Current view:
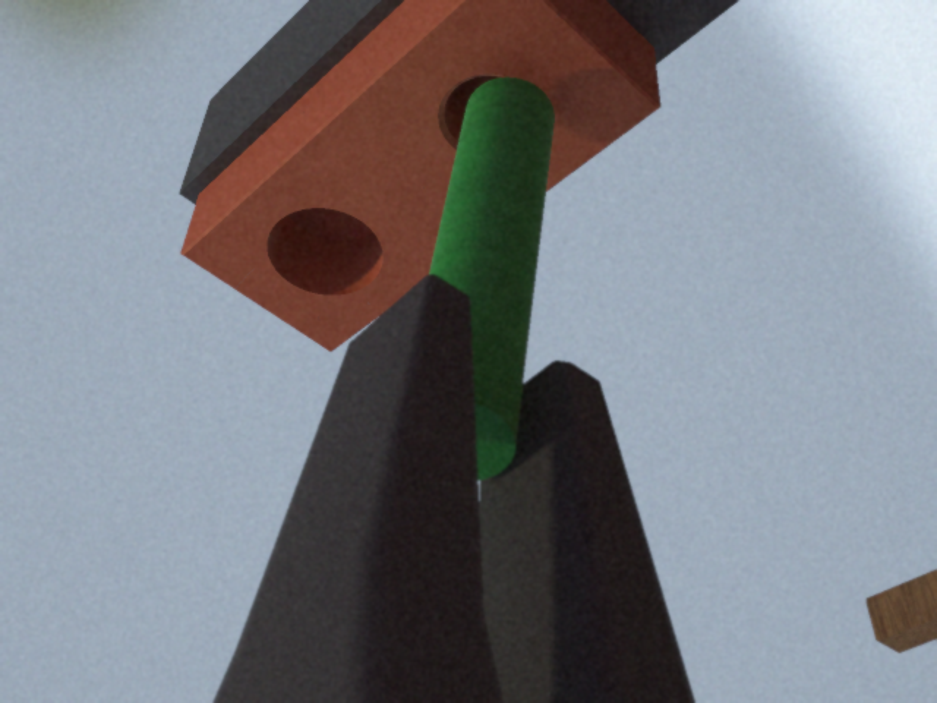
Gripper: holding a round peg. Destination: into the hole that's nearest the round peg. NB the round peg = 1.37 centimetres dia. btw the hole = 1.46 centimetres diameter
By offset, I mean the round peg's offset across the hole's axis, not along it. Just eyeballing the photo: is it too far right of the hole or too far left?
It's too far right.

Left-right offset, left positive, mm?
-3.1 mm

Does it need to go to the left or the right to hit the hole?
left

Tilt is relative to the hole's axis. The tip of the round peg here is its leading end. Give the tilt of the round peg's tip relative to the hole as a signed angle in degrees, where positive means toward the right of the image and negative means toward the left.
+4.2°

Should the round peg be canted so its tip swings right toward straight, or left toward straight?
Left

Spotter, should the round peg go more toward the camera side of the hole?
No

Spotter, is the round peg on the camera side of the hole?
Yes

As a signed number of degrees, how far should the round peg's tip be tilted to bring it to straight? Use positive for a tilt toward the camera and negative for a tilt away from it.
+3.4°

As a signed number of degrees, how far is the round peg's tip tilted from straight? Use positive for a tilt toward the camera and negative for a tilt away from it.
-3.4°

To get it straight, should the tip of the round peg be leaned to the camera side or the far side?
Lean it 3.4° to the camera side.
